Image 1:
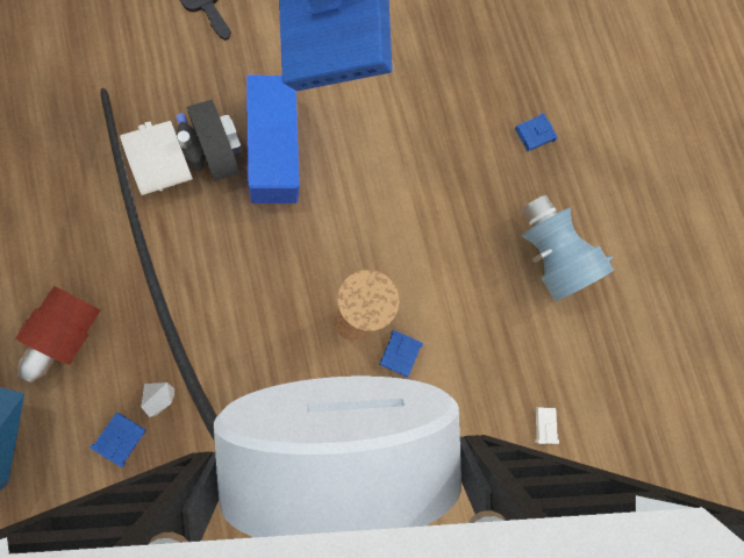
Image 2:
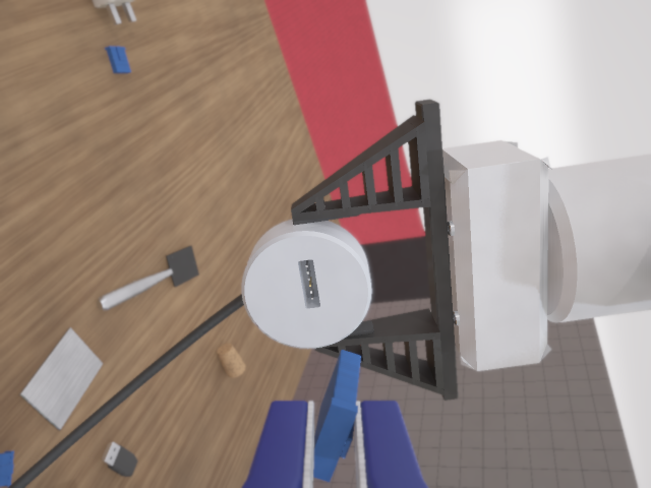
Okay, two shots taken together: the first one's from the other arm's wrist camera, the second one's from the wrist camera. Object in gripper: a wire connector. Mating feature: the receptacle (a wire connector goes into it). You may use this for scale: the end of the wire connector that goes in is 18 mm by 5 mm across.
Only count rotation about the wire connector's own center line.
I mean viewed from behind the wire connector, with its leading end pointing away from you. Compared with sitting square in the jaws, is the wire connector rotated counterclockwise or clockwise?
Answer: clockwise
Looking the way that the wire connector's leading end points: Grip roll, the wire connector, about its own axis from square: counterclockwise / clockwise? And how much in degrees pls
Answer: clockwise, 17.2°
